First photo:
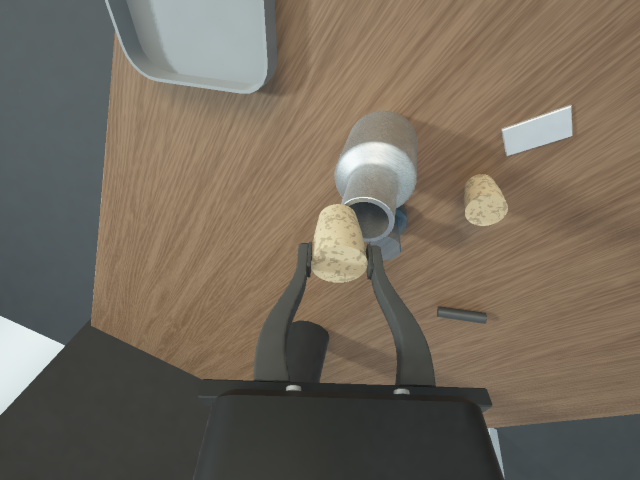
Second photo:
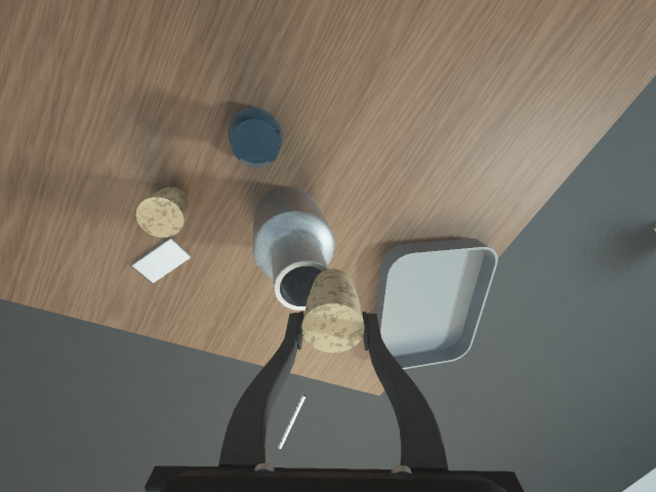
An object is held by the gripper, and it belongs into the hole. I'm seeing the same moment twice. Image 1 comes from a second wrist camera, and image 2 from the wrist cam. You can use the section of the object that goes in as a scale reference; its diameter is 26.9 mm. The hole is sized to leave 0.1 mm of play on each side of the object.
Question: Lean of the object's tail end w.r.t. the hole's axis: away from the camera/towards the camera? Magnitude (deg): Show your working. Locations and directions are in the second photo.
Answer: If it were straight, the object would be seen about 37° from end-on
It's seen about 33° from end-on
Its tail end leans 37 - 33 = 4° towards the camera, so its leading end points away from the camera
So: 4° towards
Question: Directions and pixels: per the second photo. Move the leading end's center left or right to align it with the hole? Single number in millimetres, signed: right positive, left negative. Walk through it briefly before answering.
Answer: Leading end at (333, 286), hole at (304, 286)
Gap along the axis ≈ 2.6 mm
Pushed straight in, it lands at (332, 283)
Its miss has a component of 27.8 px right
Scale that way ≈ 1.78 px/mm
Offset = 27.8 / 1.78 = 15.6 mm
So: -15.6
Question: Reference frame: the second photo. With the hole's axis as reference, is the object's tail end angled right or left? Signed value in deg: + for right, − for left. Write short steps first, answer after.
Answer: Leading end at (333, 286)
30 mm back along its center line: (333, 321)
If it were straight, that would be at (347, 321)
The difference has a component of 13.4 px left
At about 2.12 px/mm, that's 13.4 / 2.12 = 6.3 mm
Its tail end leans asin(6.3 / 30) = 12° that way, so its leading end points right
So: -12
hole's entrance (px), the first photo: (365, 221)
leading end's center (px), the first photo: (337, 219)
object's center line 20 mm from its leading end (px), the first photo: (338, 243)
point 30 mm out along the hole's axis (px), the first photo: (357, 257)
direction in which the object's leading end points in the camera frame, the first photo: [0.02, -0.70, 0.71]
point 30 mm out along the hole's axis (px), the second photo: (312, 322)
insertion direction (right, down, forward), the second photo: [-0.21, -0.45, 0.87]
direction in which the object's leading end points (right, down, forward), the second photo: [0.02, -0.43, 0.90]
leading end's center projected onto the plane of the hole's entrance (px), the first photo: (338, 216)
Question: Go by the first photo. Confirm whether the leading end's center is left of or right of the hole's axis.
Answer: left
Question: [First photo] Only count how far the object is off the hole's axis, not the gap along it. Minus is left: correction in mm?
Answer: 16.0 mm
